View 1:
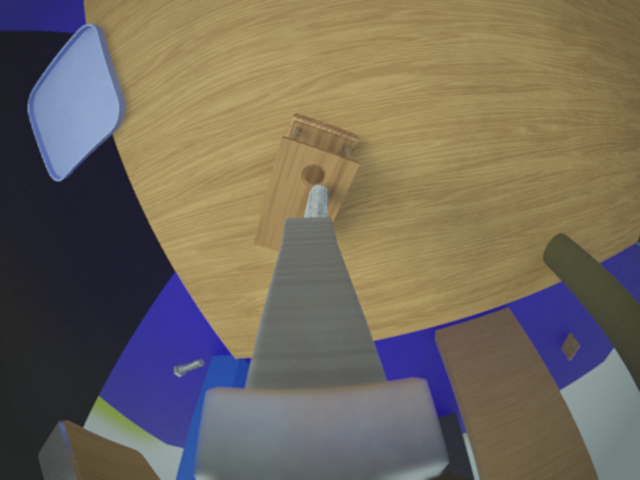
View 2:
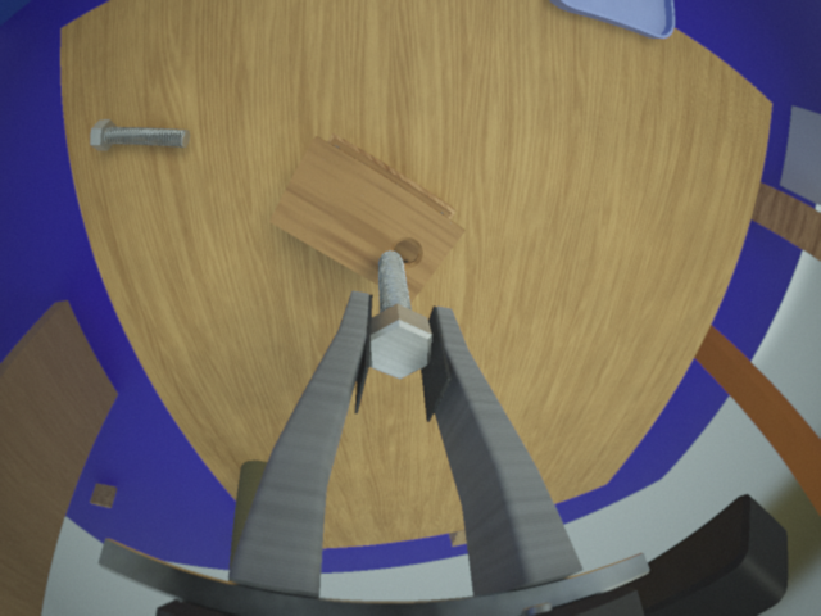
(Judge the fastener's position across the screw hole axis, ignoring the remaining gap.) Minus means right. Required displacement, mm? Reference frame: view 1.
4.8 mm

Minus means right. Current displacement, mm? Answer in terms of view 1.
-4.8 mm

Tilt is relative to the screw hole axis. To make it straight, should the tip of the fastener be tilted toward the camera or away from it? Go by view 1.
The tip should be tilted 3.2° toward the camera.

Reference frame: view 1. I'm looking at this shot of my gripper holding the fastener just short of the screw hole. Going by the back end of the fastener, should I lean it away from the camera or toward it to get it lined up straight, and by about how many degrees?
Away from the camera, 3.2°

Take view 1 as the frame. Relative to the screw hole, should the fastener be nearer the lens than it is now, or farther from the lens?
Nearer
